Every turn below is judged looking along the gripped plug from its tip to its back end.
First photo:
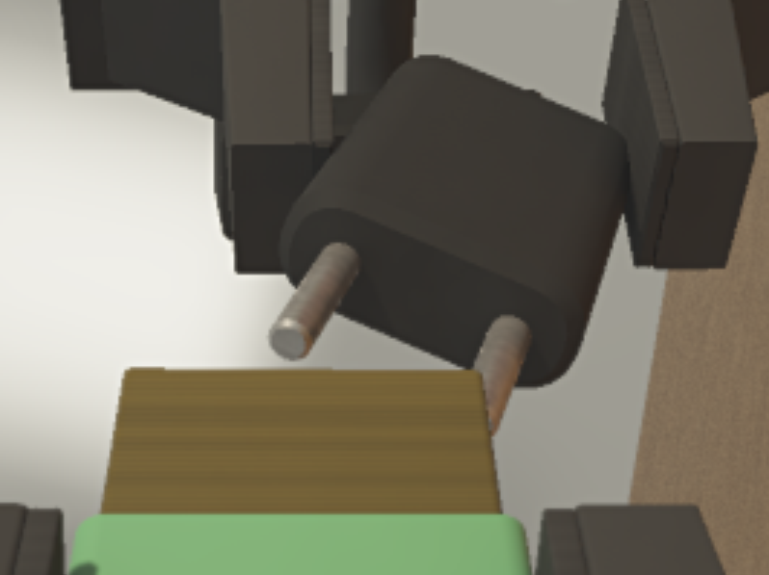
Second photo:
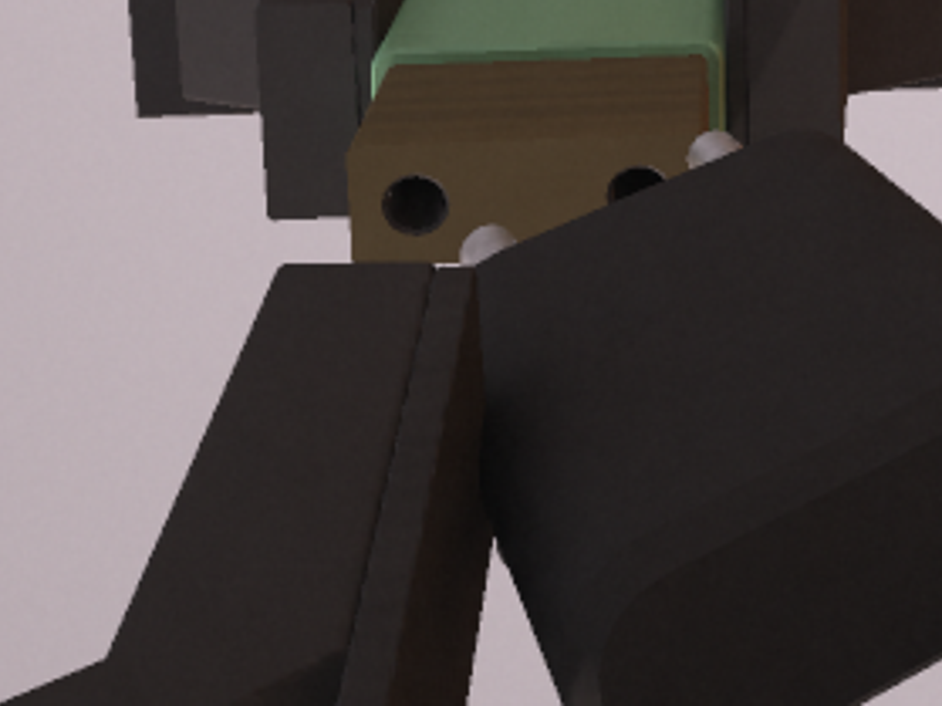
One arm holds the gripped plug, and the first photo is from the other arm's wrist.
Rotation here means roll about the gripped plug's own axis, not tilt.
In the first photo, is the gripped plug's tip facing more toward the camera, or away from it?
toward

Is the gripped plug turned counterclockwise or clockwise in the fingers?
clockwise

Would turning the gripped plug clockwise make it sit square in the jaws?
no
